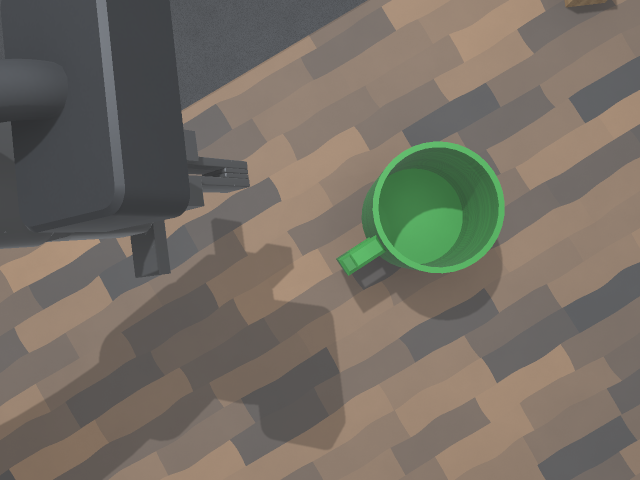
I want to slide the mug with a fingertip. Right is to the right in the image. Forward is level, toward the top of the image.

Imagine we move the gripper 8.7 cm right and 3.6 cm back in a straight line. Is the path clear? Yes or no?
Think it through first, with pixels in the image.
Path of the gripper's tip: (236, 177) to (394, 242)
Height above the table: 9.8 cm to 9.8 cm
Nothing is in the way.
Answer: Yes
